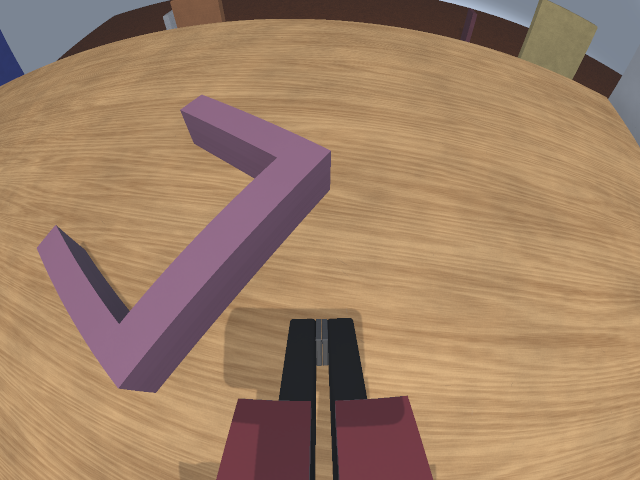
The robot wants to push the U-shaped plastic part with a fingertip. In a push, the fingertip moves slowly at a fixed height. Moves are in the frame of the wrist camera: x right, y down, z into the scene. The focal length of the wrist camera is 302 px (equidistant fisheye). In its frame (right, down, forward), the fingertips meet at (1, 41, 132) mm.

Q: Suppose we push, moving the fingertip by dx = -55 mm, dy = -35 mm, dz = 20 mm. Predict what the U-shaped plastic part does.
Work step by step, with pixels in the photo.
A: The push goes from (321, 331) to (216, 252).
In the photo, it goes mostly left.
The center of mass is at (186, 230). Projected to the push's height, it's at (191, 236).
The push's line passes through the center of mass.
Pushing left, through the center of mass, slides it with almost no turn.
Answer: It slides along with almost no turn.
